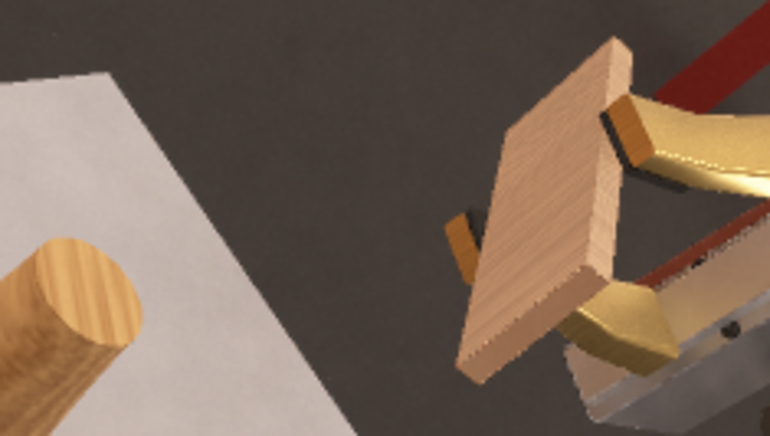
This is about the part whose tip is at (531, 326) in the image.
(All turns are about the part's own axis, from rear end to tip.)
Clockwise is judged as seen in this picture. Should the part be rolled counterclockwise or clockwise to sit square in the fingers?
clockwise
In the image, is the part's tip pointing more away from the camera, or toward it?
toward
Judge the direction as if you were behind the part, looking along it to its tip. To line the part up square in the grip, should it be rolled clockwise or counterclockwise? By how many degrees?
counterclockwise, 4°
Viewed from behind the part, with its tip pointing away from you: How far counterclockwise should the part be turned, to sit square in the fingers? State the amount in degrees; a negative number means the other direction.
4
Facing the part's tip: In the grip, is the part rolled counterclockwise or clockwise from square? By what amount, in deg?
counterclockwise, 4°
